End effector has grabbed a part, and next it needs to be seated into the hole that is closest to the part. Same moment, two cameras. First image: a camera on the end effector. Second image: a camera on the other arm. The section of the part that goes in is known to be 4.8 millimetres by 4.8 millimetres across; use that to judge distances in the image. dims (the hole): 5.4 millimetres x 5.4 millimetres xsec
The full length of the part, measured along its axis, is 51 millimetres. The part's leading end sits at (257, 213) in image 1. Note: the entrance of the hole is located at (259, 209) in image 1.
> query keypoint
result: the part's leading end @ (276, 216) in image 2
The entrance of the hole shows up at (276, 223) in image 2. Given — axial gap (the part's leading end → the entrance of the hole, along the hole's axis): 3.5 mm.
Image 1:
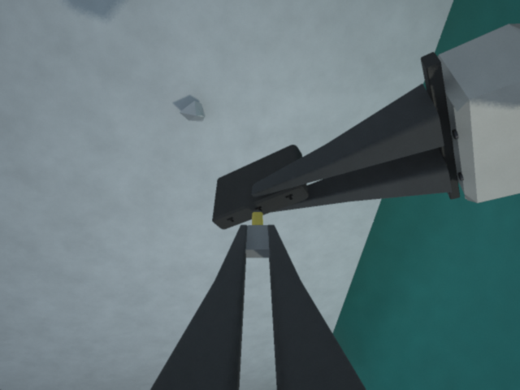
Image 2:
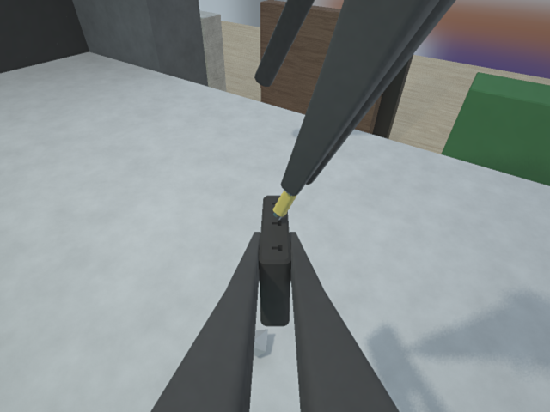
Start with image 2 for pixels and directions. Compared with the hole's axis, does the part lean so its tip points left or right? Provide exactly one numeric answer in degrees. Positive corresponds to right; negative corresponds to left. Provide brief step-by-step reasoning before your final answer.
Tip at (276, 216)
10 mm back along its center line: (283, 204)
If it were straight, that would be at (276, 201)
The difference has a component of 6.7 px right
At about 1.78 px/mm, that's 6.7 / 1.78 = 3.8 mm
Its rear end leans asin(3.8 / 10) = 22° that way, so its tip points left
Answer: -22

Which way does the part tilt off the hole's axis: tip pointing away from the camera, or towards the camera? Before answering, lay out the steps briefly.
Tip at (276, 216)
10 mm back along its center line: (283, 204)
If it were straight, that would be at (276, 201)
The difference has a component of 1.8 px towards the camera
At about 0.81 px/mm, that's 1.8 / 0.81 = 2.2 mm
Its rear end leans asin(2.2 / 10) = 13° that way, so its tip points away from the camera
Answer: Away

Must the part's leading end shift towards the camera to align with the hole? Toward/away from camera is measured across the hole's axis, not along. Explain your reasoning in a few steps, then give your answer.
Image 2: tip at (276, 216), hole at (276, 223)
Image 1: tip at (257, 213), hole at (259, 209)
Let g be the gap along the axis, d the offset away from image 2's camera, and s the offset to the right in image 2
s ≈ 0.0 mm
In image 2 it looks 3.8 mm out along the axis: 0.86 g + 0.51 d = 3.8
In image 1 it looks -1.4 mm across the axis (right is positive): -0.86 d - 0.51 s = -1.4
Solving: g = 3.5 mm, d = 1.6 mm
Answer: Yes
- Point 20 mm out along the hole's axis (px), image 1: (259, 232)
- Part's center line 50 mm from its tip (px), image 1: (257, 252)
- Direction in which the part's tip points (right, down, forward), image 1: [-0.01, -0.38, 0.93]
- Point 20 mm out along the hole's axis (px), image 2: (276, 192)
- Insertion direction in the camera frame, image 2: [0.00, 0.89, 0.47]
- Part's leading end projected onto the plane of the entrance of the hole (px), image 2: (276, 221)
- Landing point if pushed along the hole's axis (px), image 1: (257, 209)

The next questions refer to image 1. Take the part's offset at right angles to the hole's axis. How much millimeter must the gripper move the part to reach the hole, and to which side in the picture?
1.4 mm to the right

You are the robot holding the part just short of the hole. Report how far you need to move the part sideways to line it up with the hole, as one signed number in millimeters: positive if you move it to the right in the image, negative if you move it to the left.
+1.4 mm
